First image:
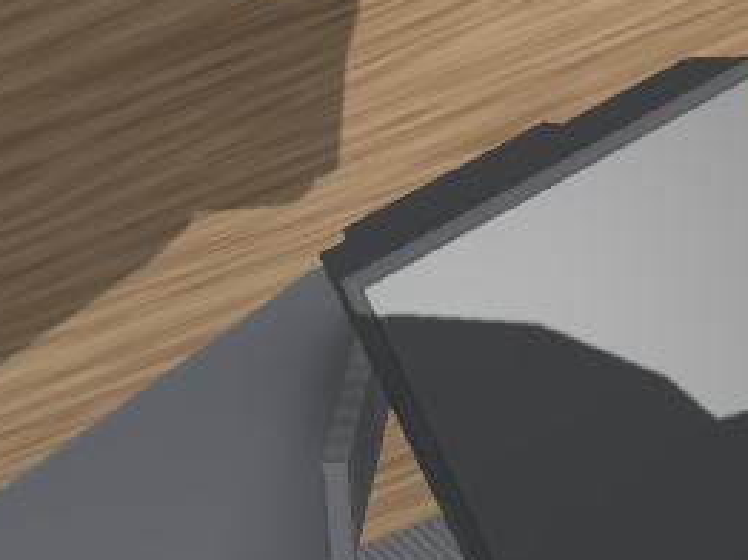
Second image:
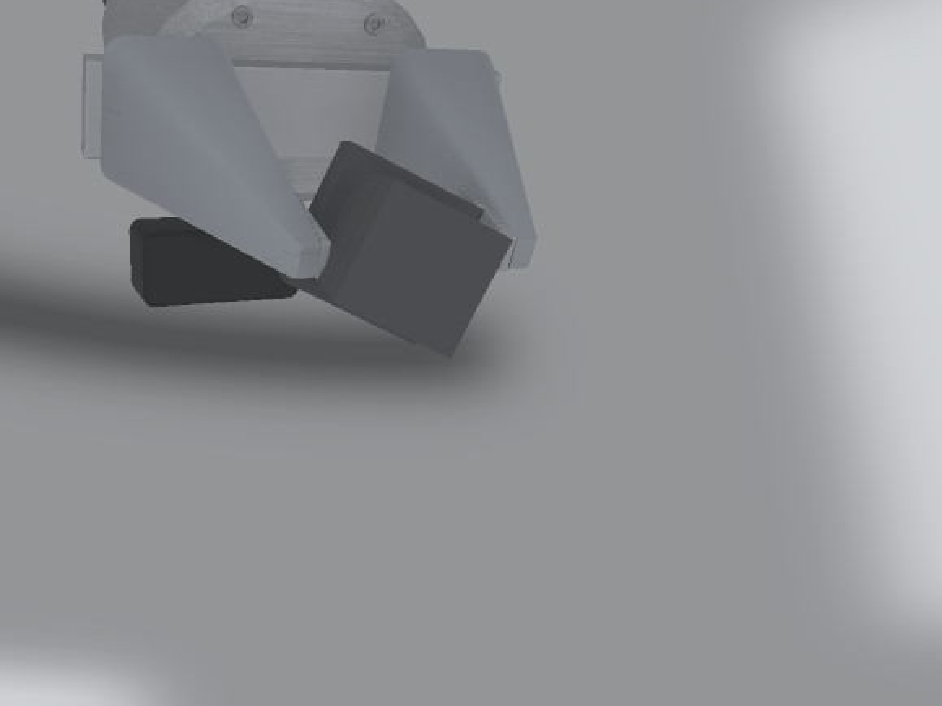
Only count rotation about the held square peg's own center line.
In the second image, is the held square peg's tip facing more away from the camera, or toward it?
toward
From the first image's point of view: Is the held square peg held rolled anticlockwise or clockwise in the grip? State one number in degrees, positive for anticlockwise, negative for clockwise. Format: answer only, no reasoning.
25.9
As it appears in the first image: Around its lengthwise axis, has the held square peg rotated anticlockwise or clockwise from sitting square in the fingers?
anticlockwise
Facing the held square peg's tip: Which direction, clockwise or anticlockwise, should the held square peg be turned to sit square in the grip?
anticlockwise
